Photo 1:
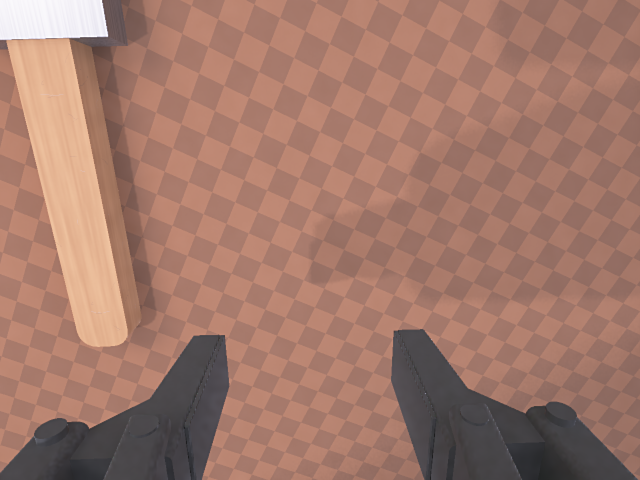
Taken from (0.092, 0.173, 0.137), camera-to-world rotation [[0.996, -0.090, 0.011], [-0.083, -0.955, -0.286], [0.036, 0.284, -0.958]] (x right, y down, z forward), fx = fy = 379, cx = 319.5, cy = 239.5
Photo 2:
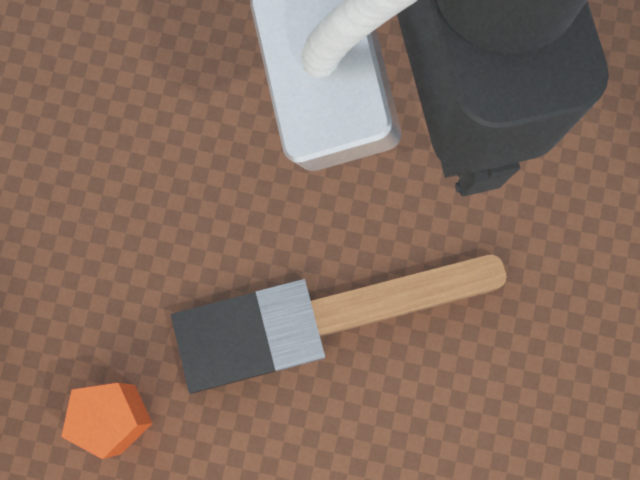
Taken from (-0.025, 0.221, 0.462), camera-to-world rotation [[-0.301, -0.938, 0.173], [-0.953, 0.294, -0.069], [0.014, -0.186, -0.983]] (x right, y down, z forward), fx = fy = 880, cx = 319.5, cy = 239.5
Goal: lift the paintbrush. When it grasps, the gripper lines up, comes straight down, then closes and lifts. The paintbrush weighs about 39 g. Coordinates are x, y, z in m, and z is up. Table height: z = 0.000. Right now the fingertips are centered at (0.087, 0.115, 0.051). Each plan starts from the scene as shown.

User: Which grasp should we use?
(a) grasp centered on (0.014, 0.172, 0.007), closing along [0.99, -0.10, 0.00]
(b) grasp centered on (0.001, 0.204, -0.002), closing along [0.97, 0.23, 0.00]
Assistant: (a)

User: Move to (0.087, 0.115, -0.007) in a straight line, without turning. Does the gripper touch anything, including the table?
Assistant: Yes

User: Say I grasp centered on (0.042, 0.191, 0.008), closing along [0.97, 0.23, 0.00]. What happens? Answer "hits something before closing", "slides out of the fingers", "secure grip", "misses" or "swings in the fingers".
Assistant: hits something before closing

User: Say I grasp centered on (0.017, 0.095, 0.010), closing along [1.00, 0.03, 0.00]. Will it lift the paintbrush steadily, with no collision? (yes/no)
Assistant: no

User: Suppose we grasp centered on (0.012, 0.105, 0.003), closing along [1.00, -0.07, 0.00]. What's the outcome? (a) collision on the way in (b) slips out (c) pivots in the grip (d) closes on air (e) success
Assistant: e

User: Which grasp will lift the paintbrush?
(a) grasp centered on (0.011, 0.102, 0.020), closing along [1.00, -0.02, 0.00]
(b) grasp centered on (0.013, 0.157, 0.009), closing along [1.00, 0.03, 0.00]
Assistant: (b)

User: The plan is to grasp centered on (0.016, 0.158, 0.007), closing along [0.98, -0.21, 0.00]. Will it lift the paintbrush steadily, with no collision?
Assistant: Yes

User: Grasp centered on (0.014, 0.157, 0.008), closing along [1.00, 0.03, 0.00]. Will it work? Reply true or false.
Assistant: true

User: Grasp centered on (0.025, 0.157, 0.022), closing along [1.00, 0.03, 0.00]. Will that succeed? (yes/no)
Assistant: no

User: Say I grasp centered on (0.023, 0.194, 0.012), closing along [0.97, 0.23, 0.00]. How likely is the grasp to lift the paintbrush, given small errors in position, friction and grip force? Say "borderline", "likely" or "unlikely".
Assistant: borderline
